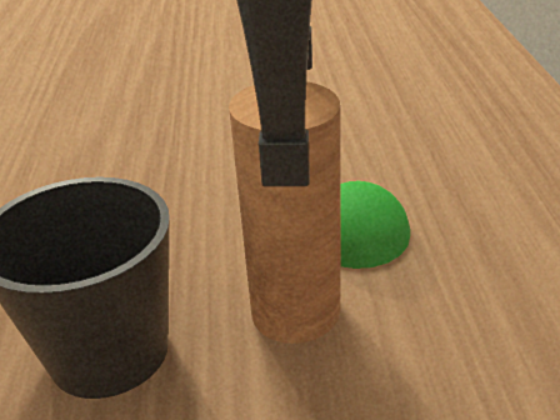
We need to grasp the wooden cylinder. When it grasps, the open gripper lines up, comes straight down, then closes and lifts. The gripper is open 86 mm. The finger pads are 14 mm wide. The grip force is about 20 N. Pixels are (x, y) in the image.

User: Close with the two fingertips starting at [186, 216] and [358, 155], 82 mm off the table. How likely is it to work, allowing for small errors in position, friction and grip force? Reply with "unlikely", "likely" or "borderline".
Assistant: likely
